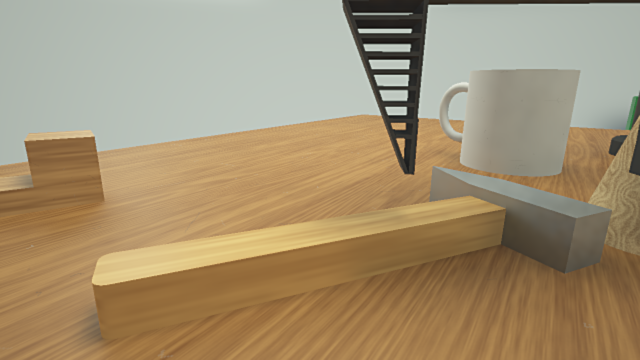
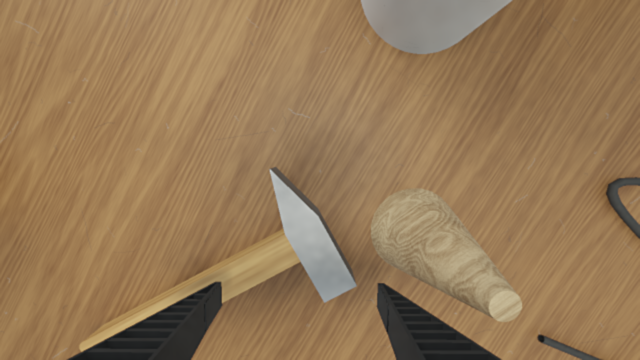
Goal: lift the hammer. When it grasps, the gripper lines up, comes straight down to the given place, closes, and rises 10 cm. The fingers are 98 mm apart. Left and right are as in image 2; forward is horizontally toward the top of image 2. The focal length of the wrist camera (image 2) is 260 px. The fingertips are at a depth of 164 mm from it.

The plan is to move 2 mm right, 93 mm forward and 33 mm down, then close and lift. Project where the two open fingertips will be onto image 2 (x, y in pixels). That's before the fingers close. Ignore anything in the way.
(235, 146) and (371, 148)

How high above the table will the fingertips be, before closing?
7 mm

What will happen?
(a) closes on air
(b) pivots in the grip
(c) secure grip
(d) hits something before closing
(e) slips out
a
